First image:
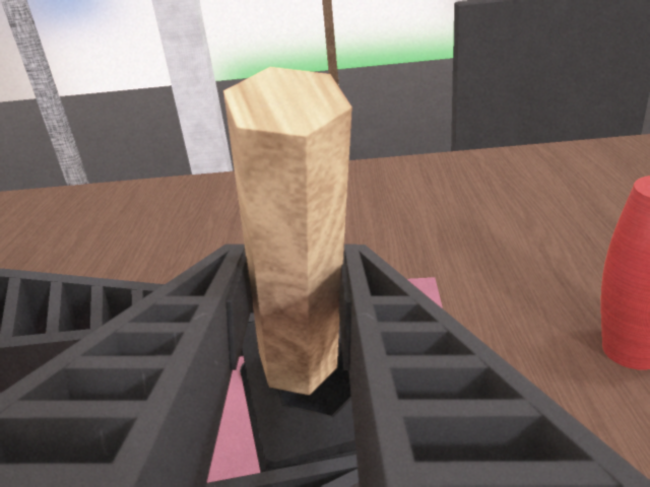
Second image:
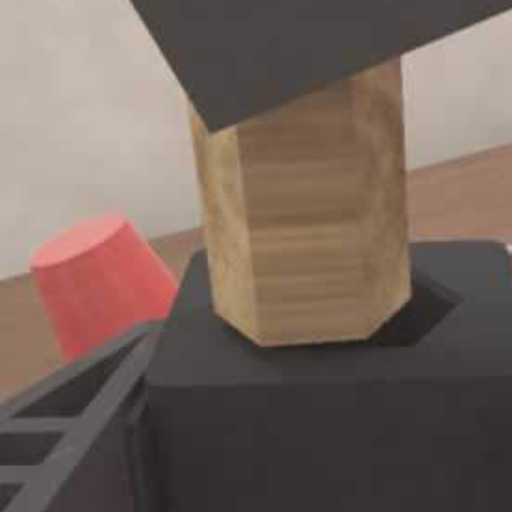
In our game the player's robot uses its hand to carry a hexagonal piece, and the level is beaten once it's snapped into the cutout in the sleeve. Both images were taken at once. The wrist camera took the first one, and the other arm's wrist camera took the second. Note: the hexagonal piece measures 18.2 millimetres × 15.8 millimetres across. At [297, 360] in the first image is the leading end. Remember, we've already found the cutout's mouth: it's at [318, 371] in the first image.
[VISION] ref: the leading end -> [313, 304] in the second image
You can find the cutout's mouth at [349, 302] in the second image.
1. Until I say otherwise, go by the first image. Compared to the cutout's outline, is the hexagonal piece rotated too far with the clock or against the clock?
against
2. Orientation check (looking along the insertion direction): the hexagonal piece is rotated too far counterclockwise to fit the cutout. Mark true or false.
True
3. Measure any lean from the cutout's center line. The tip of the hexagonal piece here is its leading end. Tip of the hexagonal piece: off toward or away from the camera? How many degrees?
Toward, 2°
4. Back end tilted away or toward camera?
away
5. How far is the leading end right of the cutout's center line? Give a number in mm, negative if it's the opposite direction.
-4.7
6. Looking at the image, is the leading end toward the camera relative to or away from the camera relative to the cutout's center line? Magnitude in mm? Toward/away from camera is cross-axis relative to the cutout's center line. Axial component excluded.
Away, 2.1 mm
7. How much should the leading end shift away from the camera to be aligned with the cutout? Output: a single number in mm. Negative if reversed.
-2.1
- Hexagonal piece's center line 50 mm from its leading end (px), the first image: [290, 196]
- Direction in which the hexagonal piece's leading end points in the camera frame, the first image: [-0.01, 0.69, 0.73]
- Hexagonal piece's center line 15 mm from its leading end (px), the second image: [300, 147]
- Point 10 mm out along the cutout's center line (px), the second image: [345, 204]
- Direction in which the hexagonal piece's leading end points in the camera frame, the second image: [0.04, 0.90, 0.43]
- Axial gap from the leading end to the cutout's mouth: 1.7 mm
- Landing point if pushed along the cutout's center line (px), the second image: [314, 321]
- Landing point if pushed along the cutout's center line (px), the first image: [297, 363]
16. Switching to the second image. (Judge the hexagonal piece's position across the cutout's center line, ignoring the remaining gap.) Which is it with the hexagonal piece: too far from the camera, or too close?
Too close to the camera, 3.9 mm.
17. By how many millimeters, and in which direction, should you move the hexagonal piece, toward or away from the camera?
3.9 mm away from the camera
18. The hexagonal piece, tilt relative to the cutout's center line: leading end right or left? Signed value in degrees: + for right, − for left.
+1
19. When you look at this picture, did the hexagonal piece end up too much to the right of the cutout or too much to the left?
left
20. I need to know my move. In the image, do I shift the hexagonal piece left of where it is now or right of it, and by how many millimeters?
Right of it, 3.4 mm
